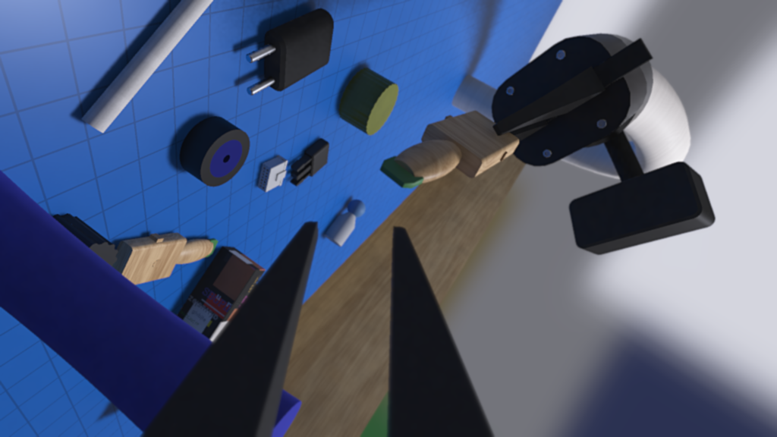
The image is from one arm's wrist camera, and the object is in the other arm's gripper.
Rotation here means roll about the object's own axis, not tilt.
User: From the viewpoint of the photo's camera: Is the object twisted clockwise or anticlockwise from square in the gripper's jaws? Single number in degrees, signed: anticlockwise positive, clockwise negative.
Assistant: 26.7
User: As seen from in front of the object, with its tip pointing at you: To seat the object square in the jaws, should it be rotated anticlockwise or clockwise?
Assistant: Clockwise
